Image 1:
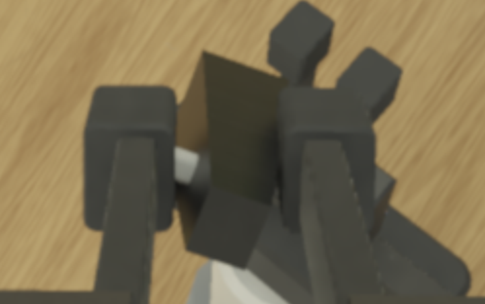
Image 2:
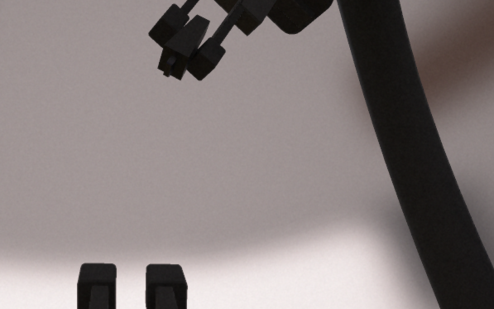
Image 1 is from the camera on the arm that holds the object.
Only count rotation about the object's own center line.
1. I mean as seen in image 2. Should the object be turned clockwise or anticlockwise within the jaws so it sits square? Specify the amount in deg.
19.4° clockwise
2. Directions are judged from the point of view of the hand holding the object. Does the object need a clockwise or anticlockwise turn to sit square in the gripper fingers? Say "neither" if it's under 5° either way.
Anticlockwise
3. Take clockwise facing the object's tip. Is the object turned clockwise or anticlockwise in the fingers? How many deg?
19.4° anticlockwise
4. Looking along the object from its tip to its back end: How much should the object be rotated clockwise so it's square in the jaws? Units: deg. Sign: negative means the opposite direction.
19.4
